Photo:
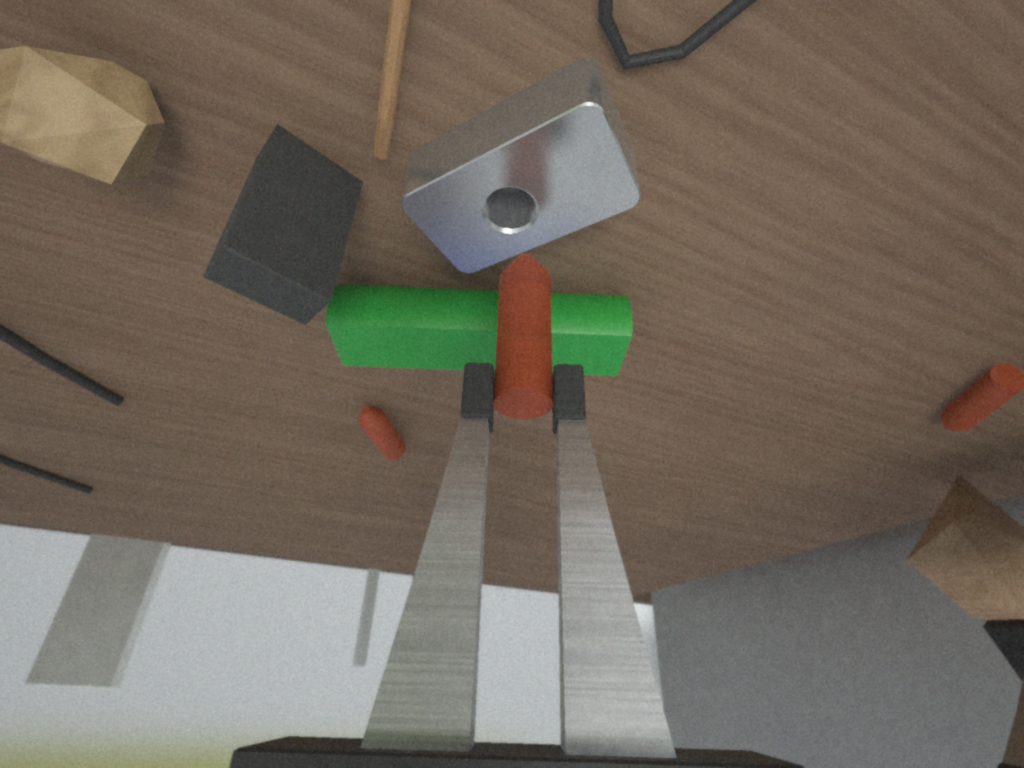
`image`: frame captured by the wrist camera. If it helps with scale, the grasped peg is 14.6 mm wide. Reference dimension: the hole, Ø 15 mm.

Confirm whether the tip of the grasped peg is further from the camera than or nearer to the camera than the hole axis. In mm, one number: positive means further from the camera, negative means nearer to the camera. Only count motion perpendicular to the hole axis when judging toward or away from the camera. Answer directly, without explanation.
9.1

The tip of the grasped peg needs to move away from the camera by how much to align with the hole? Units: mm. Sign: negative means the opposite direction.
-9.1
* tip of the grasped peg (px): [525, 258]
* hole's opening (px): [510, 210]
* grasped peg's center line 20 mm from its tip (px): [524, 311]
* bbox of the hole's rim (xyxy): [484, 189, 535, 230]
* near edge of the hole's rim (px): [510, 189]
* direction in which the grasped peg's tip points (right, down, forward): [0.03, -0.85, 0.53]
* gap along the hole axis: 9.8 mm
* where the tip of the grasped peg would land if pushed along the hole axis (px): [526, 235]
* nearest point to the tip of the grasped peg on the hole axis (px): [509, 234]
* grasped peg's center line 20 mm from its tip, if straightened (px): [524, 311]
